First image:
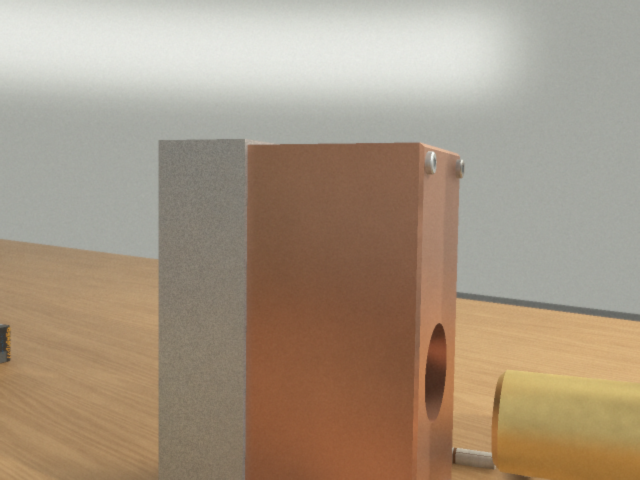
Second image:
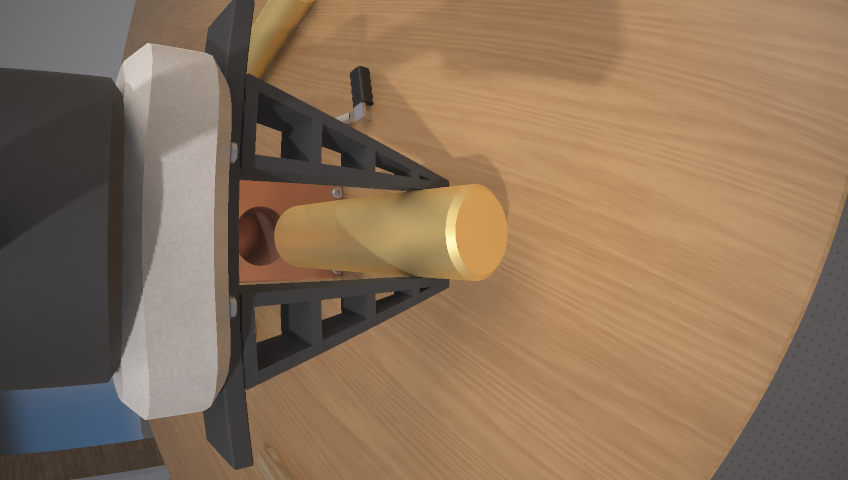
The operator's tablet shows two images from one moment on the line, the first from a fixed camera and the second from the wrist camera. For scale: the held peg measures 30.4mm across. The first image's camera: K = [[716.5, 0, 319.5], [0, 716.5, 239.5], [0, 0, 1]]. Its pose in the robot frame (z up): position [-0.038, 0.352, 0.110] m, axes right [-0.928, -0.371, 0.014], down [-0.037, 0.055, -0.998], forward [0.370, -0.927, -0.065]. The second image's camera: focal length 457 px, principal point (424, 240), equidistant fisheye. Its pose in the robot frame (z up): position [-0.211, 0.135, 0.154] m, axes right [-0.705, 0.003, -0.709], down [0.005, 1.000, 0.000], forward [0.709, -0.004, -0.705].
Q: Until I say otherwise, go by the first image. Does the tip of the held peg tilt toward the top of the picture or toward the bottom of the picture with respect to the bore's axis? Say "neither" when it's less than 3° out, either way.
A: neither
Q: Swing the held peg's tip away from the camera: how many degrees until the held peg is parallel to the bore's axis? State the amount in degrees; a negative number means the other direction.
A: 0.0
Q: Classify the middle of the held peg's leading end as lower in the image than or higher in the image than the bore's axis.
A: Lower
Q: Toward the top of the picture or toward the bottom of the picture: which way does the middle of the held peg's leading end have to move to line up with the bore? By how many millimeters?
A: Up, 12 mm
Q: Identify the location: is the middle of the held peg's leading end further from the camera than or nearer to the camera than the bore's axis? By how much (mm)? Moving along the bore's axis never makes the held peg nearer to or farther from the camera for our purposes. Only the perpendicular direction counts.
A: Further, 3 mm
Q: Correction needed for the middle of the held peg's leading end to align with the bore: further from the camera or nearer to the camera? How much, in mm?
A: Nearer, 3 mm
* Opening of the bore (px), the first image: (436, 372)
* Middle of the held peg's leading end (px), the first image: (497, 419)
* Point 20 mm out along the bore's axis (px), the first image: (501, 379)
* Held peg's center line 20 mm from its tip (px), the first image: (567, 428)
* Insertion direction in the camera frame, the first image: [-0.93, -0.04, 0.37]
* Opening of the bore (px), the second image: (261, 236)
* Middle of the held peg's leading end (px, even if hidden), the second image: (299, 236)
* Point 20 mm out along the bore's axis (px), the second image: (278, 235)
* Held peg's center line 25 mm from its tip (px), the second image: (326, 235)
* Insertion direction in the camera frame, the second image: [-0.70, 0.00, 0.71]
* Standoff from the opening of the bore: 19 mm
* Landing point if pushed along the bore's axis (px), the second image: (282, 236)
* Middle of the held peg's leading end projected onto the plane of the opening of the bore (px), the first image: (435, 411)
